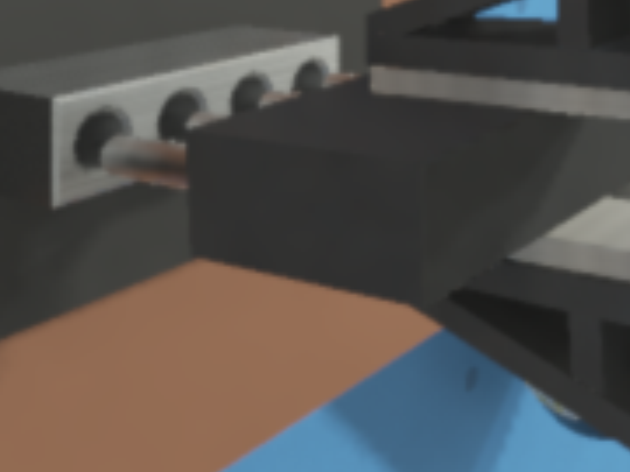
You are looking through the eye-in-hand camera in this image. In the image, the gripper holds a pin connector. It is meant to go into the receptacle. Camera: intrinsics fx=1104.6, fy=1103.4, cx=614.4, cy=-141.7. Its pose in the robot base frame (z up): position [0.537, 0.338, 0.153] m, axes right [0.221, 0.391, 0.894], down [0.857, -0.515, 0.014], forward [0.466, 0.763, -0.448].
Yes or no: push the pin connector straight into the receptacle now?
No. Tilt the pin connector's rear end 3° farther from the camera, pivoting on its leading end. Roll it 2° clockwise, as seen from its rear end. Then push it straight in.
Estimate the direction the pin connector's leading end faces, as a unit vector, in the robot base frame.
[0.06, 0.02, -1.00]
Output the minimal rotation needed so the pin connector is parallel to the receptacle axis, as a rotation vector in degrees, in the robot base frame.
[-1, 3, 0]
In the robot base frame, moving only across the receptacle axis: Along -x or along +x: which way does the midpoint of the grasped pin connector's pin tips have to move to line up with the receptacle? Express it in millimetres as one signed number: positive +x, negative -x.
0
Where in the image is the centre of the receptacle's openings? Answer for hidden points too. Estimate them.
(218, 110)
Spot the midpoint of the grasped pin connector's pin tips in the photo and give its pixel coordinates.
(237, 118)
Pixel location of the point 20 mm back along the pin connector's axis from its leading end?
(413, 141)
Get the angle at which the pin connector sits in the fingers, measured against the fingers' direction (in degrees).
0
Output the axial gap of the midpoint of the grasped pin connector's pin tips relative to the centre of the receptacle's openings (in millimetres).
2
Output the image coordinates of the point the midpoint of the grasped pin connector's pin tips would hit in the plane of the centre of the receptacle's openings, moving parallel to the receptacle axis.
(218, 115)
